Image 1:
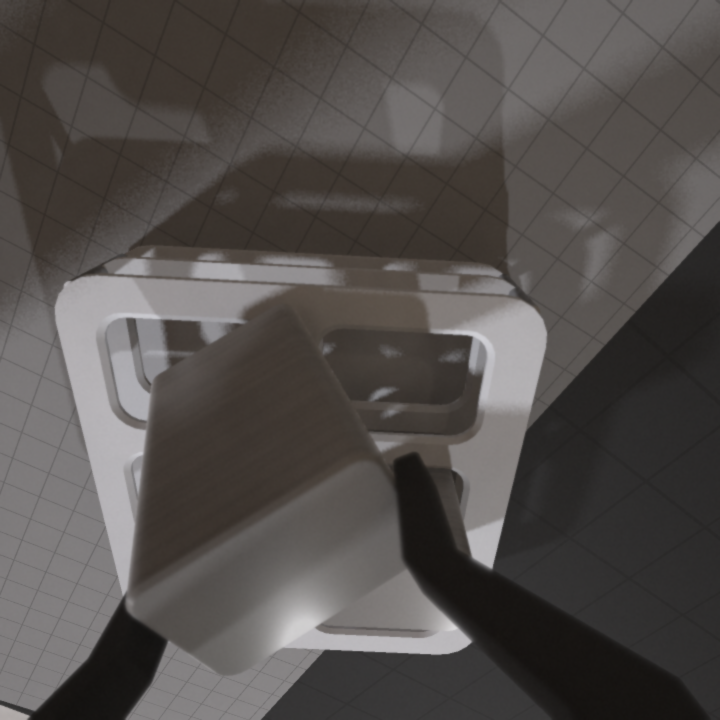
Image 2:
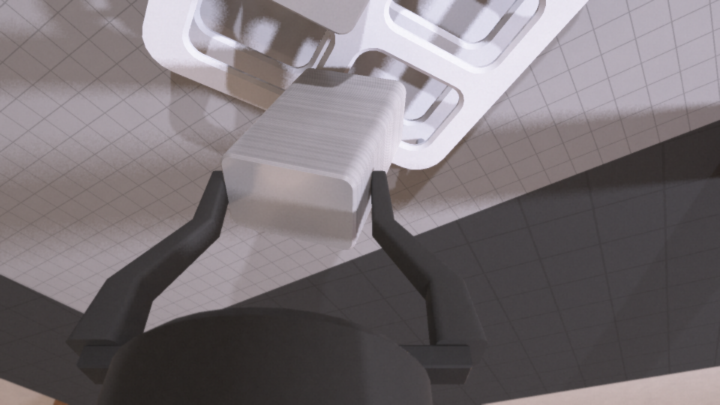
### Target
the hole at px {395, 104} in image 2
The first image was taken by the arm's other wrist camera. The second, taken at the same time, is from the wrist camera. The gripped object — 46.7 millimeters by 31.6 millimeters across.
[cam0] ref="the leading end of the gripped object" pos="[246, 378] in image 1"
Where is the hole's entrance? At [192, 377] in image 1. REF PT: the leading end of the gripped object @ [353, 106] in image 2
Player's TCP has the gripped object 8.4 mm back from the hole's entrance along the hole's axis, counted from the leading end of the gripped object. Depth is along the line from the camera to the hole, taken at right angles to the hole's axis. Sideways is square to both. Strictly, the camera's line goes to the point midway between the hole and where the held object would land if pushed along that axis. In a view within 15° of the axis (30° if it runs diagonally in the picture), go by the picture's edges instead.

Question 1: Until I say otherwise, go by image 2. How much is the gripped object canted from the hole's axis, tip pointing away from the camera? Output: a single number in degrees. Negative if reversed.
10
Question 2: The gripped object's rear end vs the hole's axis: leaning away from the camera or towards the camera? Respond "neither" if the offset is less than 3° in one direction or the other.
towards
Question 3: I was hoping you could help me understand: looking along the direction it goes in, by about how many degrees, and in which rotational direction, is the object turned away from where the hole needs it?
29° counterclockwise
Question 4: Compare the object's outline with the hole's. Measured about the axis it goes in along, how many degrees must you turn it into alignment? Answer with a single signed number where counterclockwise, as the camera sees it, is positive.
-29 degrees
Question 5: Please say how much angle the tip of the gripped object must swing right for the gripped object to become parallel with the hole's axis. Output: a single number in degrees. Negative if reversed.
-16
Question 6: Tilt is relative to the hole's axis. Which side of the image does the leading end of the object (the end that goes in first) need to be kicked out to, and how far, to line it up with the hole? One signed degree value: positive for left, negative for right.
16°
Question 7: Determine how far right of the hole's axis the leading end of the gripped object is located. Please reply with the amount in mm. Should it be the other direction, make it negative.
-19
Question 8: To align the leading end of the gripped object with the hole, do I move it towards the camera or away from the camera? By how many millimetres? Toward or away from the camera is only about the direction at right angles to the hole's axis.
6 mm away
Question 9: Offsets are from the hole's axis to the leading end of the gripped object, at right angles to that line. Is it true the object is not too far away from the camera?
Yes
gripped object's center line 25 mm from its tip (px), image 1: [257, 424]
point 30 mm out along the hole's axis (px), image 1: [156, 431]
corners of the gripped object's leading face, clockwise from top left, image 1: [149, 382], [286, 301], [332, 376], [210, 449]
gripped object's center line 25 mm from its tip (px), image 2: [334, 134]
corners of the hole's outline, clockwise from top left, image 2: [365, 45], [466, 97], [419, 152], [325, 111]
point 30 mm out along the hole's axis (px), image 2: [398, 146]
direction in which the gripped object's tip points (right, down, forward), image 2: [0.29, -0.59, 0.75]
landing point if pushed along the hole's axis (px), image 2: [353, 95]
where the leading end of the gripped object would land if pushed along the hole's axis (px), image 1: [252, 366]
